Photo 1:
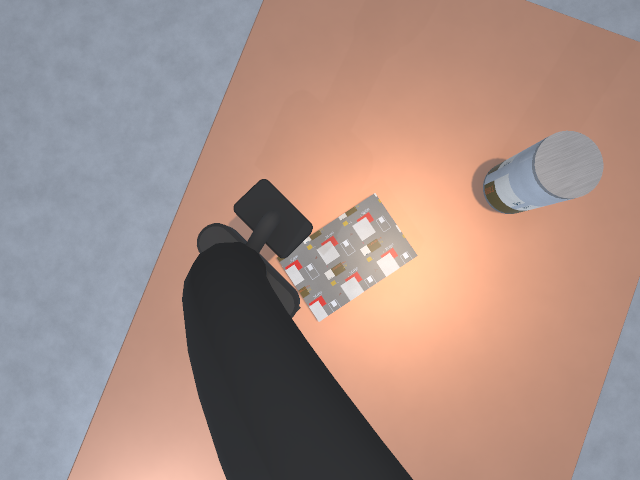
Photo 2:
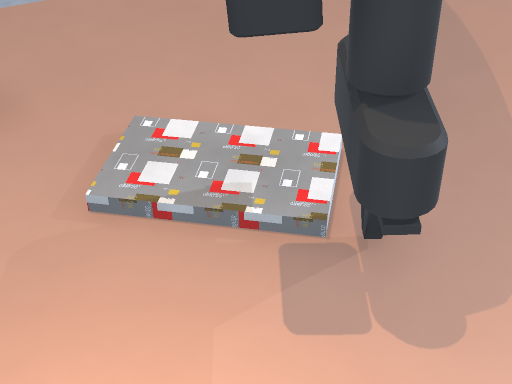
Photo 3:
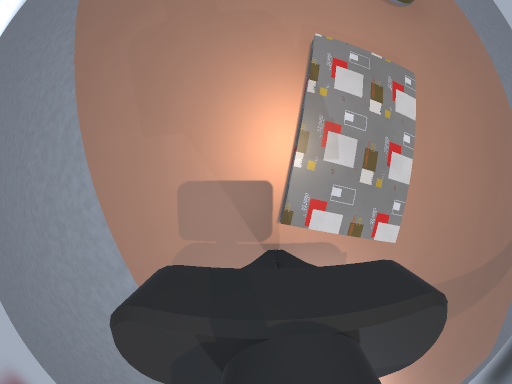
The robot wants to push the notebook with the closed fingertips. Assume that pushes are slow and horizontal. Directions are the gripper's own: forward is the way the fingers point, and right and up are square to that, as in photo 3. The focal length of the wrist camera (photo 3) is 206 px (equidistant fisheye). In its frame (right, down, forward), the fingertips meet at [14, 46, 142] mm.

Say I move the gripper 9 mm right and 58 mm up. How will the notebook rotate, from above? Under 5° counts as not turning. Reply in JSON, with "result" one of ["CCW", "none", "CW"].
{"result": "CW"}
